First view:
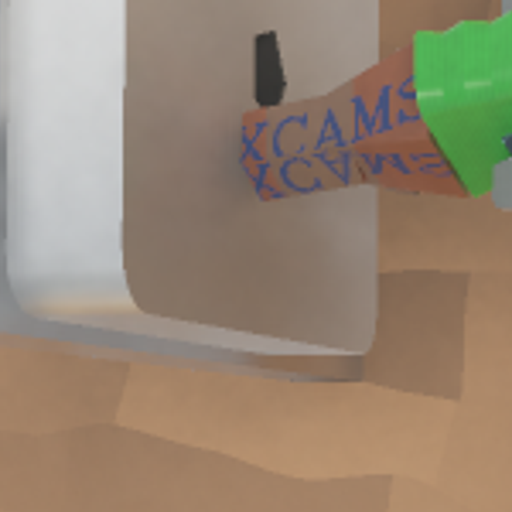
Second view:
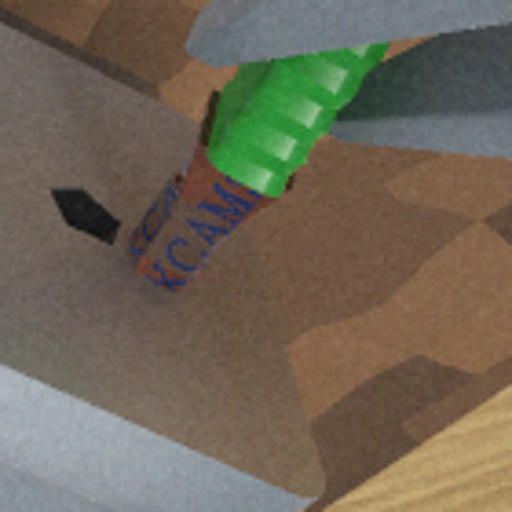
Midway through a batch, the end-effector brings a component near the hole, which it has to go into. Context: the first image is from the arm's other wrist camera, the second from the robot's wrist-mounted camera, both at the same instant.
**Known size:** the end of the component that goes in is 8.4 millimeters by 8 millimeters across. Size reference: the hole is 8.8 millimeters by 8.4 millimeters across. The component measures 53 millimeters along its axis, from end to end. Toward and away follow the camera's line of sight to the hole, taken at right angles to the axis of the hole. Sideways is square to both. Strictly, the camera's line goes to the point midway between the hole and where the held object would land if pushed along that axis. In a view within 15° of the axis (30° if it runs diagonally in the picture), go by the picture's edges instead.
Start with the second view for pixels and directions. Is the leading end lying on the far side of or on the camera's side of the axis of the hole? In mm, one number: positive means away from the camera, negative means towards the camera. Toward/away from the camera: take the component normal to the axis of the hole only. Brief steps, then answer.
The second view: leading end at [159, 266], hole at [86, 213]
The first view: leading end at [255, 154], hole at [268, 75]
Let g be the gap along the axis, d the offset away from the second view's camera, and s the offset to the right in the second view
s ≈ 9.6 mm
In the second view it looks 0.1 mm out along the axis: 0.9 g + 0.44 d - 0.02 s = 0.1
In the first view it looks 7.1 mm across the axis (down is positive): 0.65 d + 0.76 s = 7.1
Solving: g = 0.5 mm, d = -0.3 mm
Answer: -0.3

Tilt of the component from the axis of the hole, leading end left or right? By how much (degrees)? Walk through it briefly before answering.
Leading end at [159, 266]
20 mm back along its center line: [264, 118]
If it were straight, that would be at [281, 126]
The difference has a component of 18.0 px left
At about 10.32 px/mm, that's 18.0 / 10.32 = 1.7 mm
Its rear end leans asin(1.7 / 20) = 5° that way, so its leading end points right
Answer: right, 5°

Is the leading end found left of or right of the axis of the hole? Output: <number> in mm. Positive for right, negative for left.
9.6

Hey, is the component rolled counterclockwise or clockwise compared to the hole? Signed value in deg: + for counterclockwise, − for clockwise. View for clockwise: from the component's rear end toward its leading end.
-16

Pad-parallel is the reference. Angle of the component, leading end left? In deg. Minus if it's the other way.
-8
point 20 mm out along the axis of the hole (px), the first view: [485, 50]
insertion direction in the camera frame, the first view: [-0.85, 0.00, 0.53]
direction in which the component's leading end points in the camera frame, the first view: [-0.84, 0.10, 0.53]
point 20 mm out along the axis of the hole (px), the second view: [200, 70]
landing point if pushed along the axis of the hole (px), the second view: [156, 270]
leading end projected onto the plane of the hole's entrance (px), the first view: [250, 155]

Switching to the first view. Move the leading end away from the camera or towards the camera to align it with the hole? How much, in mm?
away, 6.3 mm

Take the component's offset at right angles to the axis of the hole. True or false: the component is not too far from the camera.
True

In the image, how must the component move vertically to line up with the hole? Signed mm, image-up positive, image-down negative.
+7.2 mm
